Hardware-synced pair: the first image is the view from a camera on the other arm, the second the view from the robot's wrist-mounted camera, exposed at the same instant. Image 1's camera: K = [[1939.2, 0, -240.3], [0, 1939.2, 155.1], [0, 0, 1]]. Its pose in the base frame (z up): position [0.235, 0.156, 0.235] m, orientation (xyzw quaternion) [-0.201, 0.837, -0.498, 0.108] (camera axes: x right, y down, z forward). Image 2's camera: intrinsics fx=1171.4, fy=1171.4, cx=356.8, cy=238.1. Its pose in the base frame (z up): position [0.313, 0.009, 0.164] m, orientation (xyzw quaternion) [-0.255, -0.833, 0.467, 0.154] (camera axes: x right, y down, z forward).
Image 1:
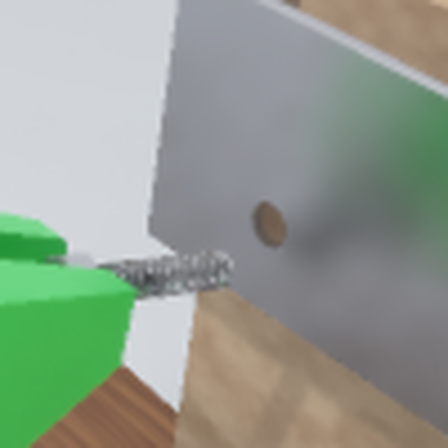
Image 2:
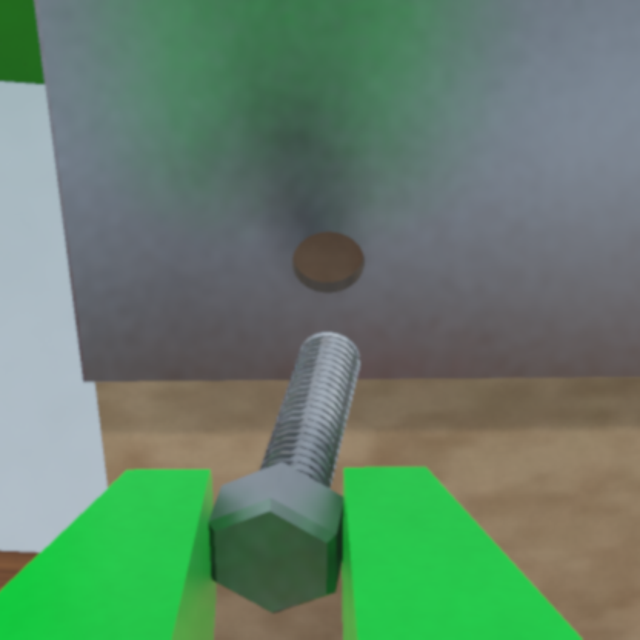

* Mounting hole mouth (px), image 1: (269, 225)
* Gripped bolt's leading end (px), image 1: (221, 269)
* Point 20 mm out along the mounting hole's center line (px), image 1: (146, 267)
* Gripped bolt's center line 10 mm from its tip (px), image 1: (152, 277)
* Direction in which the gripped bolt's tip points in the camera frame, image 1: [0.93, -0.08, 0.37]
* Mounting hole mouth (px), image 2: (328, 262)
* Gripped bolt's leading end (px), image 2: (330, 357)
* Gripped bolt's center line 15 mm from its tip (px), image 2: (296, 474)
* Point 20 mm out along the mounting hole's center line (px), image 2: (333, 422)
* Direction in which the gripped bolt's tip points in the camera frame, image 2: [0.13, -0.43, 0.89]
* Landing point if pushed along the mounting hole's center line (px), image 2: (328, 306)
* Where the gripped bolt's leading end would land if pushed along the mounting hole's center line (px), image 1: (264, 254)
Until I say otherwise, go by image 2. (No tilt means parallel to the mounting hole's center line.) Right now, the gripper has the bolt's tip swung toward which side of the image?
Right
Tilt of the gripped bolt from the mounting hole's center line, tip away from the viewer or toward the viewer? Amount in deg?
6° away
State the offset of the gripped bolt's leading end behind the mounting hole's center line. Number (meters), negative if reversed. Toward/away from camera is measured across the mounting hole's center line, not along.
0.0043
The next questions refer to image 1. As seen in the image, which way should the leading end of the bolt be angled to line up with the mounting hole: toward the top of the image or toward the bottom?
top
